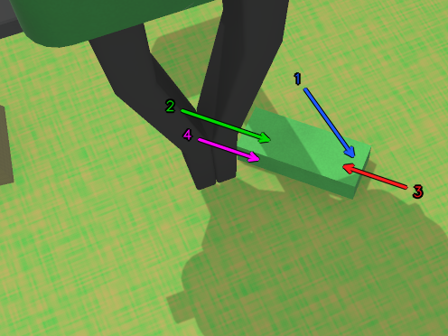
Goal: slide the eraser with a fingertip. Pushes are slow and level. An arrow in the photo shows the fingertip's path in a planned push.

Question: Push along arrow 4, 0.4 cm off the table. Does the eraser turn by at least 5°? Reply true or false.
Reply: true
